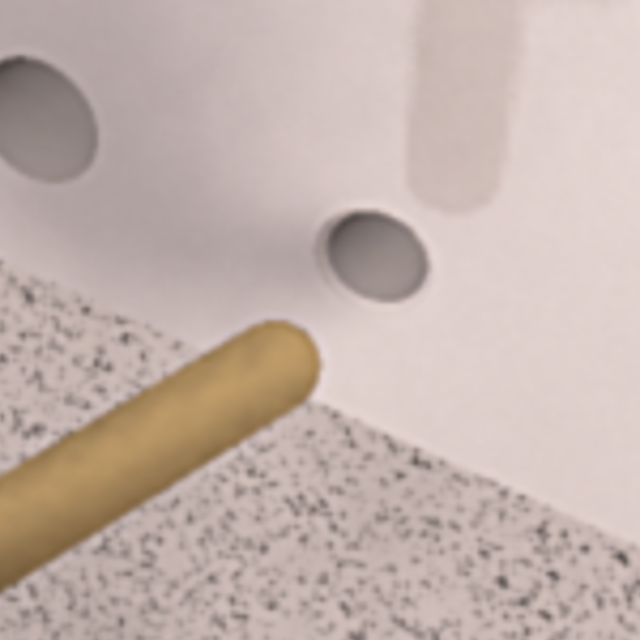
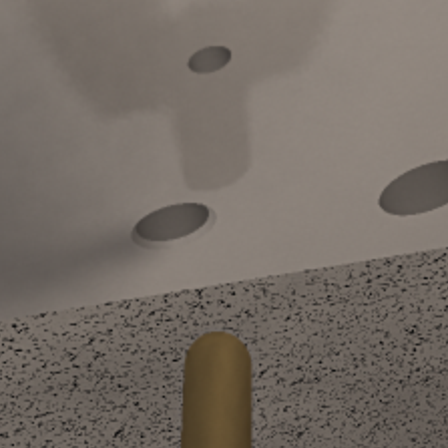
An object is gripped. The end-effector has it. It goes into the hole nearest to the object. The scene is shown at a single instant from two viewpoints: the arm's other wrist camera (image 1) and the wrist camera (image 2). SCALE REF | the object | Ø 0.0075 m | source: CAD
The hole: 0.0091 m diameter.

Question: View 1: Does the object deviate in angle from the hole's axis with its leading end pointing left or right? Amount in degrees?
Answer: right, 16 degrees
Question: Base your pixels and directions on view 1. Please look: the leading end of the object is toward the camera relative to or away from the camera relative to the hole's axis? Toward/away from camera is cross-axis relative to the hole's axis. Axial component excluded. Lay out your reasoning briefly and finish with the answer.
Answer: View 1: leading end at (303, 349), hole at (372, 262)
View 2: leading end at (218, 336), hole at (174, 226)
Let g be the gap along the axis, d the offset away from view 1's camera, and s the offset to the right in view 1
s ≈ -0.2 mm
In view 1 it looks 8.2 mm out along the axis: 0.66 g + 0.75 d = 8.2
In view 2 it looks 13.0 mm out along the axis: 0.88 g + 0.41 d + 0.23 s = 13.0
Solving: g = 16.5 mm, d = -3.6 mm
So: toward
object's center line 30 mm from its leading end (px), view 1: (29, 516)
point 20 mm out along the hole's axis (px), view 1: (265, 403)
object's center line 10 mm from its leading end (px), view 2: (216, 419)
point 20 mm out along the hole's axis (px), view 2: (214, 379)
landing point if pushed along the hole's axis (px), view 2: (184, 209)
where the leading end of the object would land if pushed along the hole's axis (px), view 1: (392, 232)
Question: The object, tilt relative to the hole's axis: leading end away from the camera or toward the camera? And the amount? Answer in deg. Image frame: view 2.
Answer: away, 7 degrees
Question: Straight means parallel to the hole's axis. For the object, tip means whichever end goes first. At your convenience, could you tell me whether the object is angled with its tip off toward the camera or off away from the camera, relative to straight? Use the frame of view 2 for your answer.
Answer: Away
